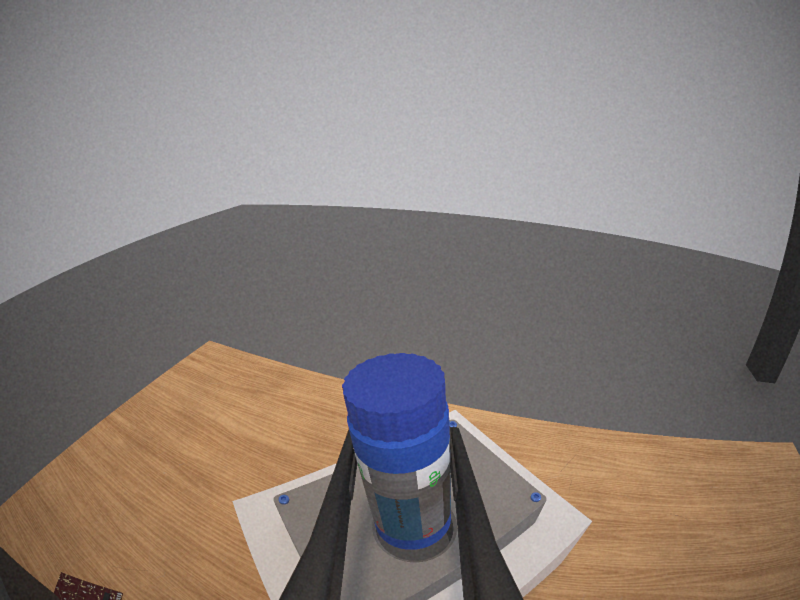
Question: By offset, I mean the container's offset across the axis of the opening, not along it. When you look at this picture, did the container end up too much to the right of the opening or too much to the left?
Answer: left
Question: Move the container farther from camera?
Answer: Yes
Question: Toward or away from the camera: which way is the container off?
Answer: Toward the camera
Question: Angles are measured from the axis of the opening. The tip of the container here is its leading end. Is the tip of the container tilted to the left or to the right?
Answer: The tip is tilted to the right.
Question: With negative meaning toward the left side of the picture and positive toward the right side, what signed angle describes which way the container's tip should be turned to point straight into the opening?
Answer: -6°
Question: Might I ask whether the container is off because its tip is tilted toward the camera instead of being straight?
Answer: Yes
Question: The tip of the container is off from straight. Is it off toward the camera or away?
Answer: toward
